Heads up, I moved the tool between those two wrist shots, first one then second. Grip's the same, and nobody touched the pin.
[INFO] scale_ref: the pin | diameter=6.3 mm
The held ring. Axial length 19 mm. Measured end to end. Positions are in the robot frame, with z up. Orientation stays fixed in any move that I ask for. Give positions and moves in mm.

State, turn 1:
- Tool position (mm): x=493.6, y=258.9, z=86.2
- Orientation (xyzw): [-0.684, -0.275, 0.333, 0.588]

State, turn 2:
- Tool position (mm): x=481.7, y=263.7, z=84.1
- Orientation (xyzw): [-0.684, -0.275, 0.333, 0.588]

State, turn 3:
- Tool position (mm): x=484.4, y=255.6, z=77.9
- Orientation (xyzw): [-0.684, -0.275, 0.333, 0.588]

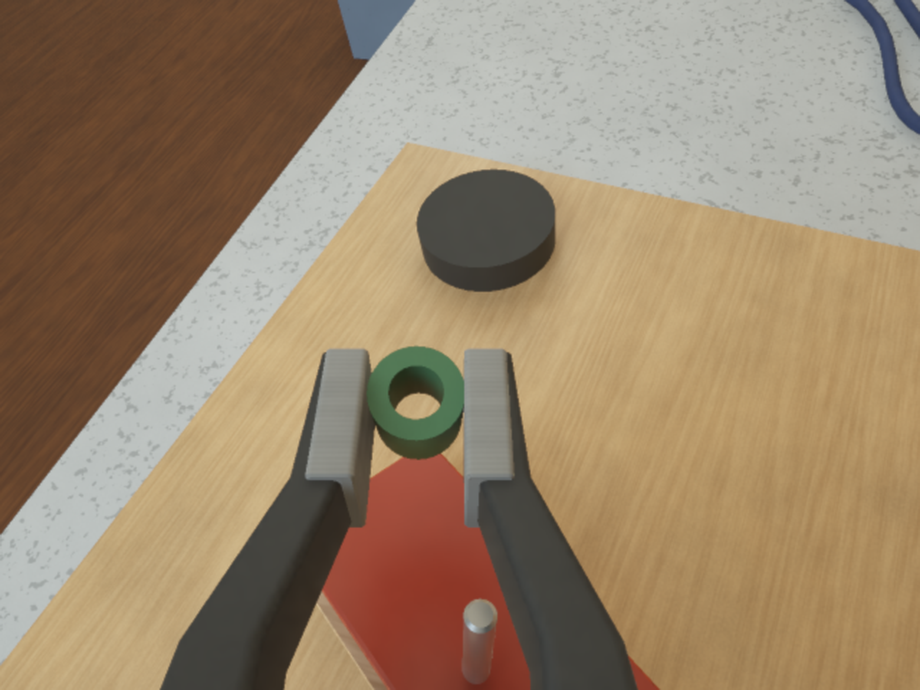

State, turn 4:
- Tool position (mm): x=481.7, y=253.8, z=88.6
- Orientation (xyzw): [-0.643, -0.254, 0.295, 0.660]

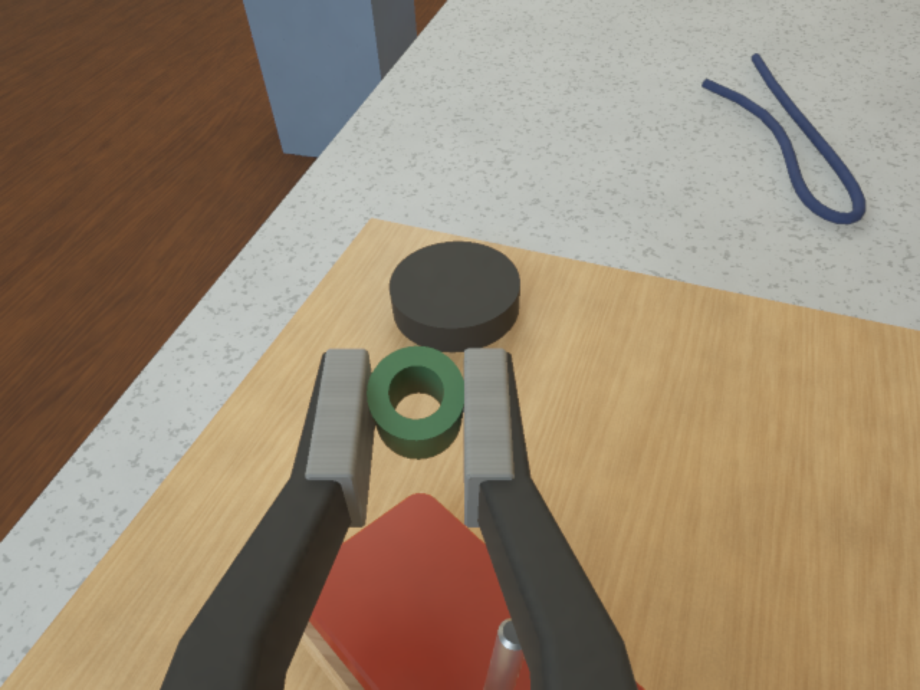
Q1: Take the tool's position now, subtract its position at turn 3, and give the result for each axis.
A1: x=-2.7, y=-1.8, z=10.7
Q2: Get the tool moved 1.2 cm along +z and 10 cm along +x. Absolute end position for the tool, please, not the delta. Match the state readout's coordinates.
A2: x=581.7, y=253.8, z=100.6
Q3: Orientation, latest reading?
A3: [-0.643, -0.254, 0.295, 0.660]
